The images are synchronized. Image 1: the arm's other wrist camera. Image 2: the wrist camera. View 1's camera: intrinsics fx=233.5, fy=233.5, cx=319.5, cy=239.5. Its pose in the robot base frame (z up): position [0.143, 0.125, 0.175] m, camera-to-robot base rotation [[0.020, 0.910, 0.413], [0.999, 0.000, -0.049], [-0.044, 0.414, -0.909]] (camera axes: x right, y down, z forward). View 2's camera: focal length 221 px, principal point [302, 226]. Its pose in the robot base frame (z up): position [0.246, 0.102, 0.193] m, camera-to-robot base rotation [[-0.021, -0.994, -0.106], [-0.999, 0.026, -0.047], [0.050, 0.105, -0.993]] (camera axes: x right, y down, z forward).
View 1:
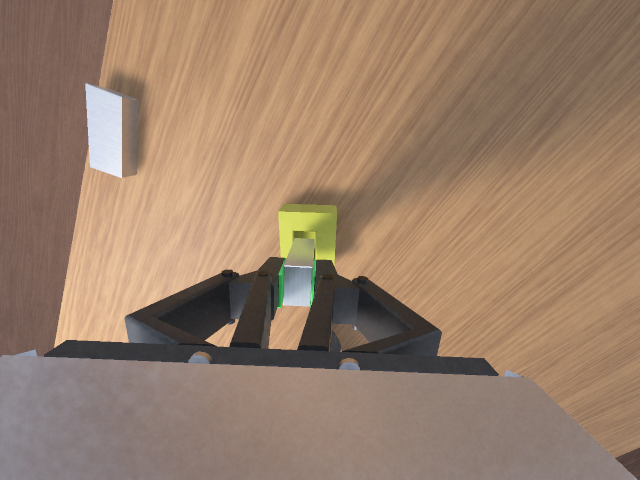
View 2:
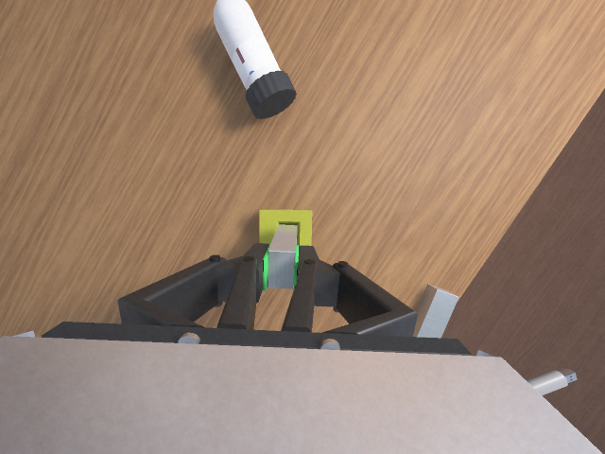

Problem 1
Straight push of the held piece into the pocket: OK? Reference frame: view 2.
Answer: No. Swing the held piece's back end 3° to the right and 9° toward the top of the picture, pivoting on its tip. Then push it straight in.
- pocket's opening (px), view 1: [304, 246]
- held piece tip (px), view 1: [304, 252]
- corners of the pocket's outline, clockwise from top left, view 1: [293, 231], [315, 232], [315, 260], [294, 259]
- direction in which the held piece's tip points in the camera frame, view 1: [0.00, -0.26, 0.96]
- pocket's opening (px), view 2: [288, 237]
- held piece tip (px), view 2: [287, 238]
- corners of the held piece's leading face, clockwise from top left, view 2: [278, 224], [297, 225], [296, 252], [277, 251]
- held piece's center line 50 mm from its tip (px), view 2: [281, 268]
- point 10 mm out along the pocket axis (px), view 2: [288, 239]
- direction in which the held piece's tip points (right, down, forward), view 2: [0.00, -0.26, 0.96]
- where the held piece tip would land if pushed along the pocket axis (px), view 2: [287, 236]
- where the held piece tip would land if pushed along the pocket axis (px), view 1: [305, 247]
